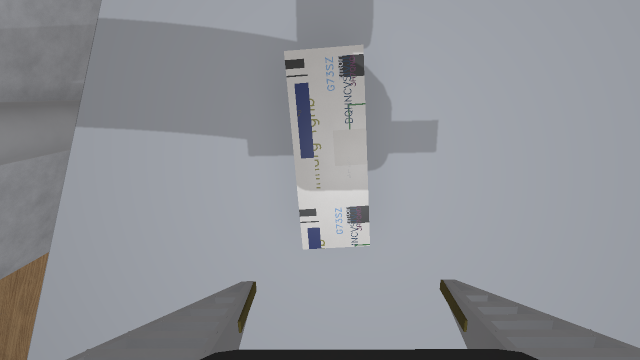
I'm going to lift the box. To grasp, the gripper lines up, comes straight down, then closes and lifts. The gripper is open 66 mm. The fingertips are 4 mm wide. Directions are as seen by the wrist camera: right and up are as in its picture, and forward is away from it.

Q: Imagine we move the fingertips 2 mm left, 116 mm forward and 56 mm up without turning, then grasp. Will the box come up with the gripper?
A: Yes.

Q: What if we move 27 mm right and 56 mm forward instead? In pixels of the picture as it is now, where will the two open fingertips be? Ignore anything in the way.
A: (327, 251) and (450, 249)

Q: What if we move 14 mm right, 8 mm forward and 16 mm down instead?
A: (296, 319) and (468, 318)
